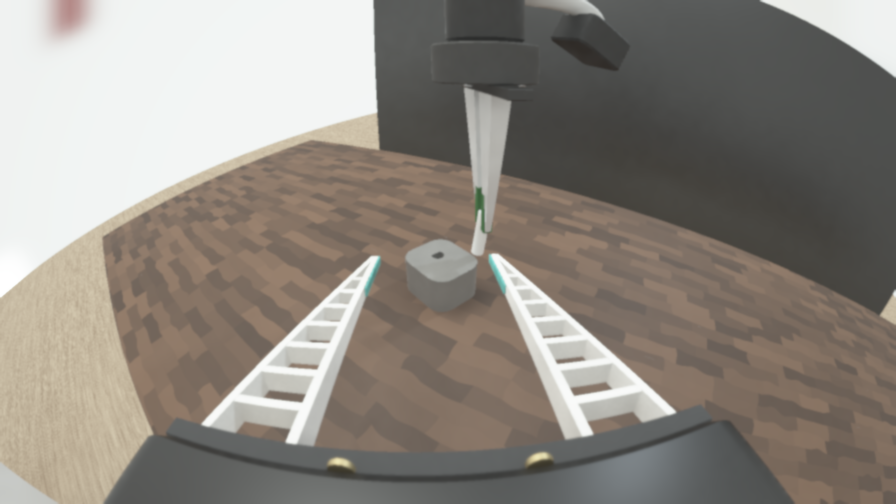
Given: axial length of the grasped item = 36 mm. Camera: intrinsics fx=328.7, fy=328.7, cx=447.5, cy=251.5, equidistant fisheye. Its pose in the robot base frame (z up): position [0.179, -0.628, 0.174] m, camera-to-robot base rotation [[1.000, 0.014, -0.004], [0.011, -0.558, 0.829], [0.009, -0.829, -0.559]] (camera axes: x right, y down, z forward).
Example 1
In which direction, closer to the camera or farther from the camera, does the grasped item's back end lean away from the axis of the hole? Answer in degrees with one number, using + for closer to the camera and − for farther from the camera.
1
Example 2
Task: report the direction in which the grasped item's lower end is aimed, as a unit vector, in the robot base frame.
[-0.10, 0.02, -0.99]
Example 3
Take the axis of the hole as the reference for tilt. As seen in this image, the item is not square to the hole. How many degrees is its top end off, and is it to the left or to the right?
6 degrees, to the right
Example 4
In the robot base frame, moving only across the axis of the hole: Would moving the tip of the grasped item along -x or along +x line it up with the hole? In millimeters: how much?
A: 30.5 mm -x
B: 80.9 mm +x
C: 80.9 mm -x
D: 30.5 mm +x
A
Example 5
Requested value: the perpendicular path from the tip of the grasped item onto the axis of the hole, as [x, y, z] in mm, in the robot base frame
[-30.5, -0.8, 0.0]
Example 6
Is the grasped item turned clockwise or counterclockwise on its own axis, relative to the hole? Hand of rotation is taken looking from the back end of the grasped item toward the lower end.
Clockwise
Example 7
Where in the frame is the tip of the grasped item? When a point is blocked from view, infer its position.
(477, 252)
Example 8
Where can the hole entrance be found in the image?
(437, 255)
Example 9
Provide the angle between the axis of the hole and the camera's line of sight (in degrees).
56
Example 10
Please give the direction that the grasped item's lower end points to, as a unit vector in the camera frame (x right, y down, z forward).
[-0.11, 0.81, 0.57]
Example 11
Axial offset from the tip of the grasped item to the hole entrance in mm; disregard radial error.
2.7 mm
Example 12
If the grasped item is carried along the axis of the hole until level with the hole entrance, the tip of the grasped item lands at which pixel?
(477, 255)
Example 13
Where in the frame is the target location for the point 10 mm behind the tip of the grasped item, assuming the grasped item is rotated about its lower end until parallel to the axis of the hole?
(478, 241)
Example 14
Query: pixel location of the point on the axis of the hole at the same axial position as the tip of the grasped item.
(437, 252)
